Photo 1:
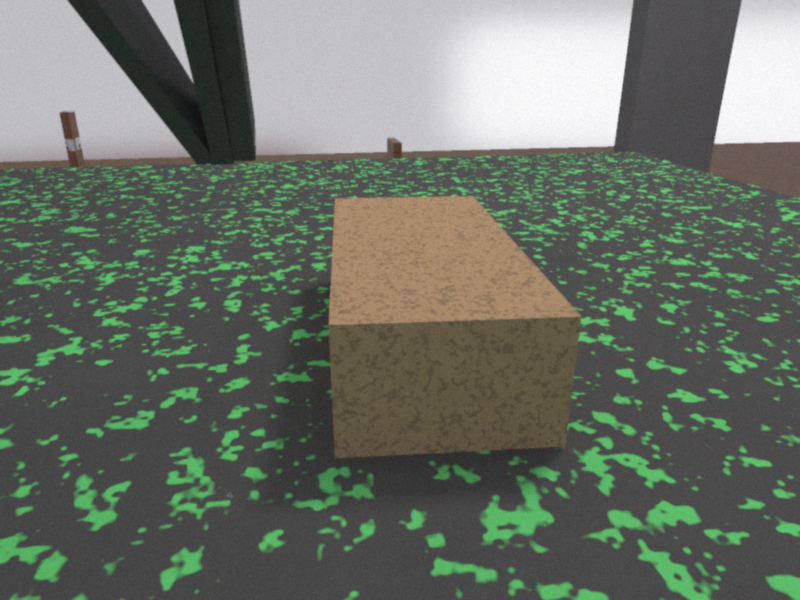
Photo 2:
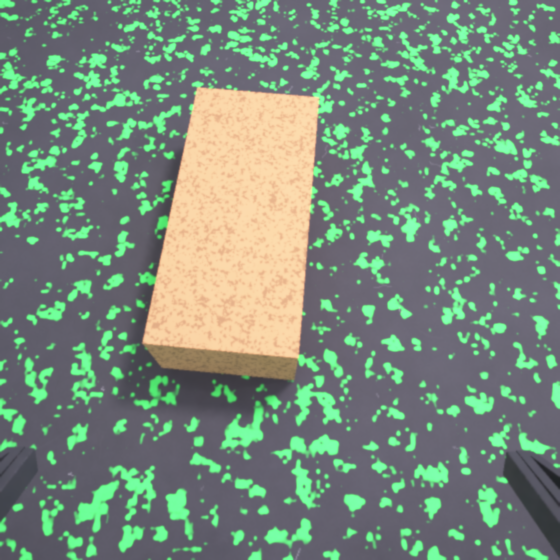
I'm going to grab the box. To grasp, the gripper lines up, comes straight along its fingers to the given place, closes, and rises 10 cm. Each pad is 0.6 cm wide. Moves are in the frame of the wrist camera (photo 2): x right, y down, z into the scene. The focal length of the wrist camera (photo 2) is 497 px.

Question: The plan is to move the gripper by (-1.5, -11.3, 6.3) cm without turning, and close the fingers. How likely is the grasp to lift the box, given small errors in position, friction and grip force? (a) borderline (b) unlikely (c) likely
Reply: b

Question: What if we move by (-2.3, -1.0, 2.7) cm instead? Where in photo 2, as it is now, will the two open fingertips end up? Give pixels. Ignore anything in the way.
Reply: (1, 387) and (375, 391)

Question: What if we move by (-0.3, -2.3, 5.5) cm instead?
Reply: (110, 328) and (420, 331)

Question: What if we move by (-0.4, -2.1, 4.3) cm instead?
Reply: (93, 340) and (427, 343)

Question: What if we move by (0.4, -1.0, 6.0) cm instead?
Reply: (134, 364) and (435, 367)
